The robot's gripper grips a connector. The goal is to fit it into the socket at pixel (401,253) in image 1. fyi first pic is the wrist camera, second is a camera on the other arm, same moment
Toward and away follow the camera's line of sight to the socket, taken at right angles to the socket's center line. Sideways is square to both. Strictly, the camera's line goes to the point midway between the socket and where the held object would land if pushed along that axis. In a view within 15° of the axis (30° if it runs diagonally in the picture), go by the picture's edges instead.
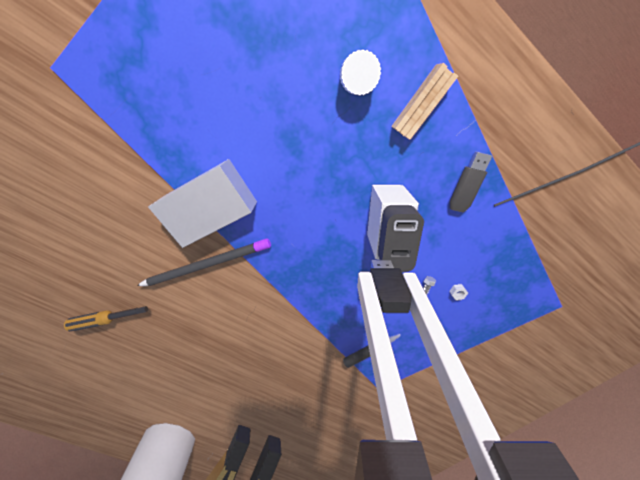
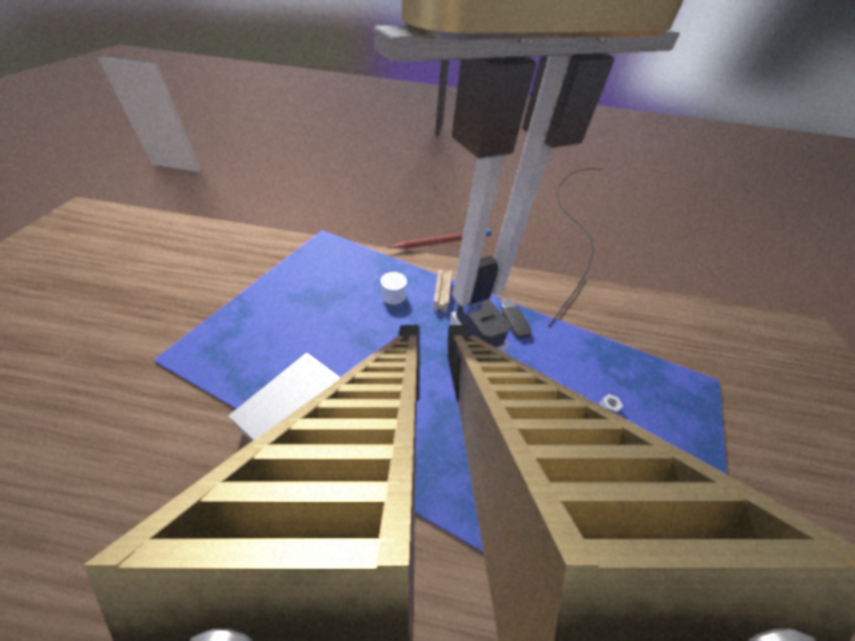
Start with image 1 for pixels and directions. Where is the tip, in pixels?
(380, 263)
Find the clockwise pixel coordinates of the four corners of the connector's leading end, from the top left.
(371, 259), (390, 260), (389, 266), (370, 266)
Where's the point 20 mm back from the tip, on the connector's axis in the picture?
(387, 282)
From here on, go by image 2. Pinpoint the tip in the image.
(472, 310)
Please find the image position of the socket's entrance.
(488, 318)
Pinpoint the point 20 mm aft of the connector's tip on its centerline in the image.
(478, 288)
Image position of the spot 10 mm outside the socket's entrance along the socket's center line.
(492, 308)
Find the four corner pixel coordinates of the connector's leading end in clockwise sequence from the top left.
(463, 310), (478, 306), (481, 310), (466, 315)
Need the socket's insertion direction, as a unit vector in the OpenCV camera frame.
[-0.06, 0.65, 0.76]
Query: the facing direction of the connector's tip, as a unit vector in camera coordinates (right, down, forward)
[-0.06, 0.65, 0.76]
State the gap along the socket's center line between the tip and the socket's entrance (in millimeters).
13.5
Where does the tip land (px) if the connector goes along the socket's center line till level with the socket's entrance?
(469, 324)
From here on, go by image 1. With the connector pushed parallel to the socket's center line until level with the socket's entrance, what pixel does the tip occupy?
(377, 252)
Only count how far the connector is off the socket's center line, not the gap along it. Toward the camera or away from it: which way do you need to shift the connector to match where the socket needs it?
Away
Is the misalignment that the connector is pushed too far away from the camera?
No
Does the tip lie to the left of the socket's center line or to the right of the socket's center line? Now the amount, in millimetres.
14.1 mm left
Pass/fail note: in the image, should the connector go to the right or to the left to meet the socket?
To the right
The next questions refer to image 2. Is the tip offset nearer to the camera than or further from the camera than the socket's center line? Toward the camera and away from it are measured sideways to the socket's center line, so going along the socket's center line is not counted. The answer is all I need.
Nearer
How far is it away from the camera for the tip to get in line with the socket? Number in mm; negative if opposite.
10.4
